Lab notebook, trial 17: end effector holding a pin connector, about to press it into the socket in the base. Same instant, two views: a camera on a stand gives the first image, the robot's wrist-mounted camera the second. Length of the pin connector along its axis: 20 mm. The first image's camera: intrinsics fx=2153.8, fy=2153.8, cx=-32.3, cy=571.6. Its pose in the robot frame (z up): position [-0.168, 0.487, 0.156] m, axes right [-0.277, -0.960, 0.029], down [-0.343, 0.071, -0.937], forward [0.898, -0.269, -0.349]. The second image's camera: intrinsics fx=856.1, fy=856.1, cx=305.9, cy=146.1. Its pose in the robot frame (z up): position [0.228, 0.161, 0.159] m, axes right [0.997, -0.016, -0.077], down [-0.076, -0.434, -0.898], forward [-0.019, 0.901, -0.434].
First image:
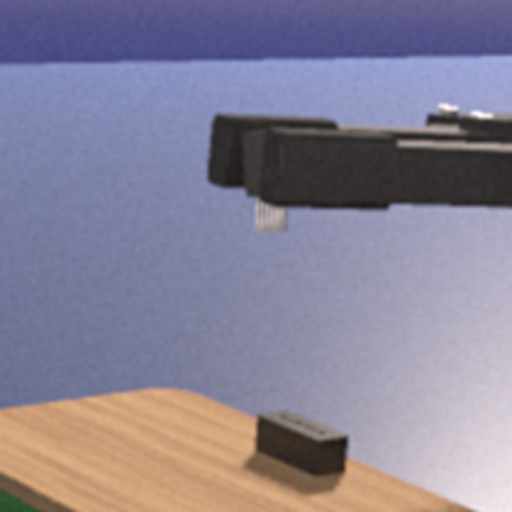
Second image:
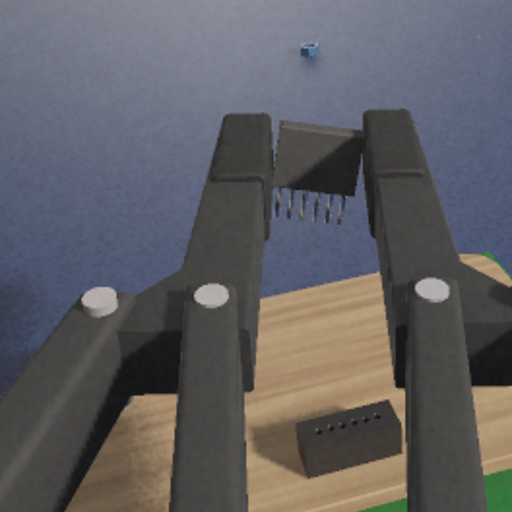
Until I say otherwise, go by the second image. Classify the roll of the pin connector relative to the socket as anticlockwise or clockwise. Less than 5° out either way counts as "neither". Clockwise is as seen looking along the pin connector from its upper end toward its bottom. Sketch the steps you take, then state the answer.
Across its bottom, its midline runs from [274, 215] to [341, 224]
Matched to the socket, that would run from [275, 220] to [339, 219]
So it's rolled about 15° clockwise
So: Clockwise
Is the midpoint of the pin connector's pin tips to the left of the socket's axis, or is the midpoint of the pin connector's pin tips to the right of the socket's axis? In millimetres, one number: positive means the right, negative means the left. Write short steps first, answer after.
Bottom at [307, 219], socket at [348, 423]
Gap along the axis ≈ 42.0 mm
Pushed straight in, it lands at [322, 383]
Its miss has a component of 22.4 px to the left
Scale that way ≈ 4.67 px/mm
Offset = 22.4 / 4.67 = 4.8 mm
So: -4.8
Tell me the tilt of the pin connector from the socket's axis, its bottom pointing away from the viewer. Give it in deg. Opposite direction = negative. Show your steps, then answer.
Bottom at [307, 219]
10 mm back along its center line: [315, 174]
If it were straight, that would be at [304, 175]
The difference has a component of 1.0 px away from the viewer
At about 2.38 px/mm, that's 1.0 / 2.38 = 0.4 mm
Its upper end leans asin(0.4 / 10) = 2° that way, so its bottom points toward the viewer
So: -2
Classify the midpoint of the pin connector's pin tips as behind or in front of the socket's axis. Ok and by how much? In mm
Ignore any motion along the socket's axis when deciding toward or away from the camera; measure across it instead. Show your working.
The second image: bottom at [307, 219], socket at [348, 423]
The first image: bottom at [271, 232], socket at [302, 424]
Let g be the gap along the axis, d the offset away from the second image's camera, and s the offset to the right in the second image
s ≈ -4.8 mm
In the second image it looks 39.1 mm out along the axis: 0.72 g + 0.69 d + 0.01 s = 39.1
In the first image it looks 37.6 mm out along the axis: 0.96 g - 0.12 d + 0.25 s = 37.6
Solving: g = 42.0 mm, d = 12.9 mm
So: Behind, 12.9 mm
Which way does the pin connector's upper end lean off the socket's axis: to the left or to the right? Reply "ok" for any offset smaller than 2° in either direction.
Right
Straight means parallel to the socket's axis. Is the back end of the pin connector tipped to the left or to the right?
right
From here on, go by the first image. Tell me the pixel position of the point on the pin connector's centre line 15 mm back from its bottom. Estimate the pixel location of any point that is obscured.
[267, 155]
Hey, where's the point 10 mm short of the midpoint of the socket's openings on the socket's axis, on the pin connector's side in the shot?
[306, 378]
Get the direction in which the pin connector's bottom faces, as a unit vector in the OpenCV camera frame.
[0.08, 0.98, 0.16]
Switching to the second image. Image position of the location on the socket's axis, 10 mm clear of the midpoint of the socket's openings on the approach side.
[345, 386]
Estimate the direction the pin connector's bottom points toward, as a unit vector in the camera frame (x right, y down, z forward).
[-0.14, 0.91, 0.39]
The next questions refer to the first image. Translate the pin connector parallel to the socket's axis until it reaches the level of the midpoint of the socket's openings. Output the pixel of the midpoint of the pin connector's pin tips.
[255, 434]
